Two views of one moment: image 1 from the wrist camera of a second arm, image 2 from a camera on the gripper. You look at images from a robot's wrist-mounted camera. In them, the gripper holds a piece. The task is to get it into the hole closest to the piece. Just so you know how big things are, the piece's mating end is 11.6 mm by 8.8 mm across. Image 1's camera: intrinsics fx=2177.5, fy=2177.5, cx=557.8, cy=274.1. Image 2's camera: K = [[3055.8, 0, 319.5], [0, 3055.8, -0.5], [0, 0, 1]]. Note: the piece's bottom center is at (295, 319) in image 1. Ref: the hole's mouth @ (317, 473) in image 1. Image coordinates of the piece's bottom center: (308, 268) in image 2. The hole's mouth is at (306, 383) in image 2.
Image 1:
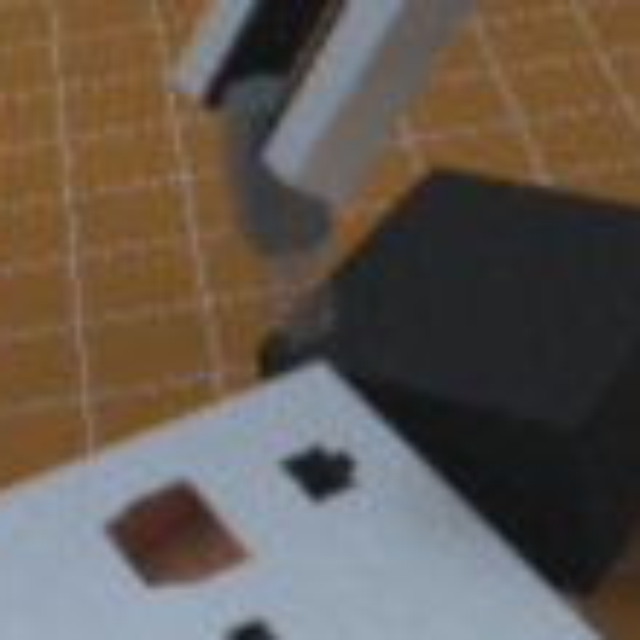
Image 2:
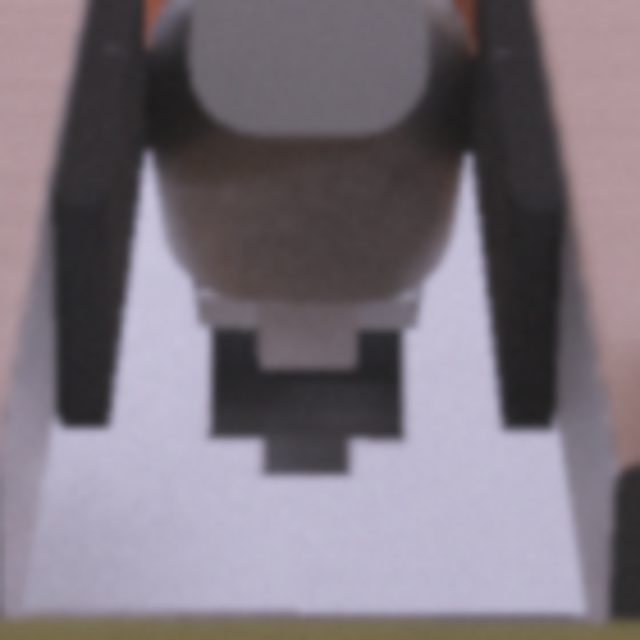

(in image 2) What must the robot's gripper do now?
It's lined up and straight, so push it straight in.

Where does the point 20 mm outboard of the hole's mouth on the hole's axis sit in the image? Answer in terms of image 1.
(301, 365)

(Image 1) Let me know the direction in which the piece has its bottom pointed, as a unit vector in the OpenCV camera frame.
[0.05, 0.83, 0.56]

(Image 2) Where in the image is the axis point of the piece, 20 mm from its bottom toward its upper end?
(308, 158)

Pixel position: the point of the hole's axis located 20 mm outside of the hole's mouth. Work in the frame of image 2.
(307, 303)

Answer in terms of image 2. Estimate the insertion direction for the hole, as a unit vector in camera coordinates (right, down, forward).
[-0.01, 0.34, 0.94]

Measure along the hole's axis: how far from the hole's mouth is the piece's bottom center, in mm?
28.1 mm

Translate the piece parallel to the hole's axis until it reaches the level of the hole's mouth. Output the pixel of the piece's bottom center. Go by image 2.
(307, 386)

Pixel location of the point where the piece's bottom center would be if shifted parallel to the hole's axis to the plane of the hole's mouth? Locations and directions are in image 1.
(318, 473)

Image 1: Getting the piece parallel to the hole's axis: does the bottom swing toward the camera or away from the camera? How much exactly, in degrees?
toward, 0.1°

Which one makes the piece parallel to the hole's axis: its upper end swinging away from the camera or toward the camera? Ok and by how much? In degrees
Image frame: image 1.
away, 0.1°
